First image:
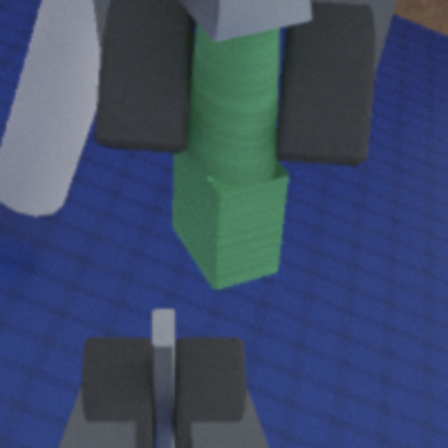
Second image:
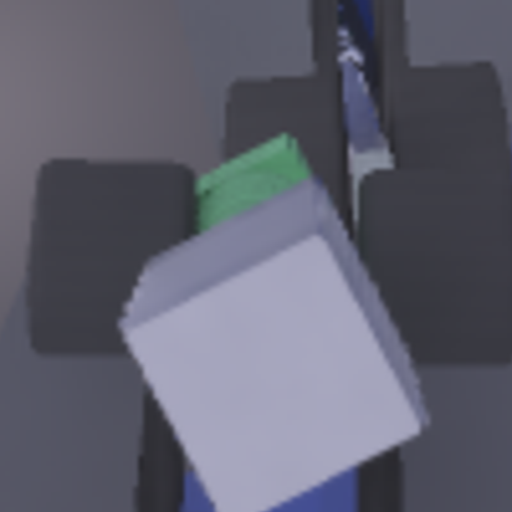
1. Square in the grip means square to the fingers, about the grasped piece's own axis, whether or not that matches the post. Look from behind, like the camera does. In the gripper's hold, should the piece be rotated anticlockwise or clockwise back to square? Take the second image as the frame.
It should be rotated clockwise by 29.0 degrees.
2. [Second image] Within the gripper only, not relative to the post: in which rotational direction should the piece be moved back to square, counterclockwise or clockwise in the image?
Clockwise
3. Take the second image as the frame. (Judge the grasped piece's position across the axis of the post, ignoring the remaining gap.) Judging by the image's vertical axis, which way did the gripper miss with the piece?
Down
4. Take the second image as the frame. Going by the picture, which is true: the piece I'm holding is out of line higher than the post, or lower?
lower
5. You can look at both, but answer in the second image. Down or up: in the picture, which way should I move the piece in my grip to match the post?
up
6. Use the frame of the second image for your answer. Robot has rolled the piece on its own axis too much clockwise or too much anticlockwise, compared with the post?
anticlockwise
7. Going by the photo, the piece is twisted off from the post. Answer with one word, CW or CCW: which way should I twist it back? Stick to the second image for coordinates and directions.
CW
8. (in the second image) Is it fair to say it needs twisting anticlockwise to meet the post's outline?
No
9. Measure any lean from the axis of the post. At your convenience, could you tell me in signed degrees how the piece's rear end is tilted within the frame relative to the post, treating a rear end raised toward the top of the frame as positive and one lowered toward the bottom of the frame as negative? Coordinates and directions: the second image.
+3.8°
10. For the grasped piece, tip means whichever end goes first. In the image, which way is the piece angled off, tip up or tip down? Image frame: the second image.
Tip down
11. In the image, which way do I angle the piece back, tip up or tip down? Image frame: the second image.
Tip up
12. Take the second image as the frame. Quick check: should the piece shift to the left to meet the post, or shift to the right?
It should shift to the right.
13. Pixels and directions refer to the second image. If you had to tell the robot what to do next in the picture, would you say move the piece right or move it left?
I'd say move it right.
